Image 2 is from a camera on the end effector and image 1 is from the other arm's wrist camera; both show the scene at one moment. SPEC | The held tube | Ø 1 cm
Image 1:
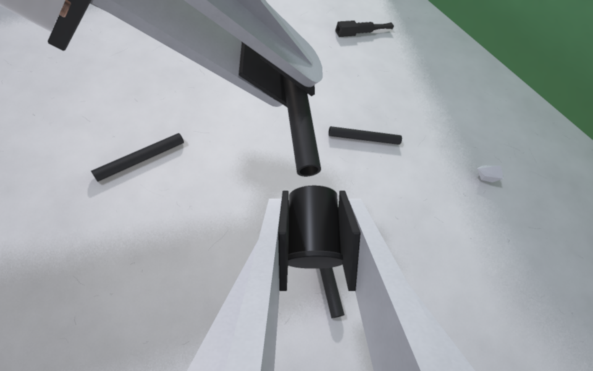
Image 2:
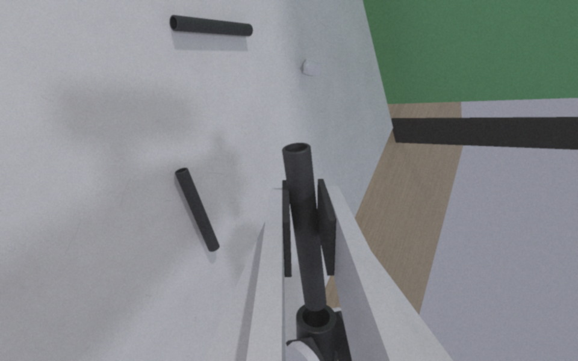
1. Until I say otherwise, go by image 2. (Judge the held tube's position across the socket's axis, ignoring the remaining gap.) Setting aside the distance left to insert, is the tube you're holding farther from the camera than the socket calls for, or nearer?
Nearer
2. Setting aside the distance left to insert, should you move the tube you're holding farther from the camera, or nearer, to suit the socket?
Farther
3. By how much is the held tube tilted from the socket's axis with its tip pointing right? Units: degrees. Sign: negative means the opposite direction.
5
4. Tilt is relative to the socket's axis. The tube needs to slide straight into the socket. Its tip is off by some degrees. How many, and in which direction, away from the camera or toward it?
5 degrees, away from the camera.
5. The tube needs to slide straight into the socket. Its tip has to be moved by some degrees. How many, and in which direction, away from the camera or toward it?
5 degrees, toward the camera.
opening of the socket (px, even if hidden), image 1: [313, 194]
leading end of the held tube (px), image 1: [309, 170]
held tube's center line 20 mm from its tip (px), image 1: [302, 129]
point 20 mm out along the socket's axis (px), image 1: [312, 150]
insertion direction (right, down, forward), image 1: [0.00, 0.91, -0.42]
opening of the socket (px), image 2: [316, 316]
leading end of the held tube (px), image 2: [315, 301]
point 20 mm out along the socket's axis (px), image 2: [316, 281]
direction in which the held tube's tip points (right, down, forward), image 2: [0.13, 0.88, 0.45]
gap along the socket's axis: 10.1 mm
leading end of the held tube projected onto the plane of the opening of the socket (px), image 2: [315, 318]
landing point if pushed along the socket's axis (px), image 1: [309, 194]
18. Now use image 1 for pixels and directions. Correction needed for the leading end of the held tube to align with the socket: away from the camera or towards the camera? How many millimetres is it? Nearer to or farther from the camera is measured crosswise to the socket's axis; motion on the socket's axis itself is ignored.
0.9 mm away
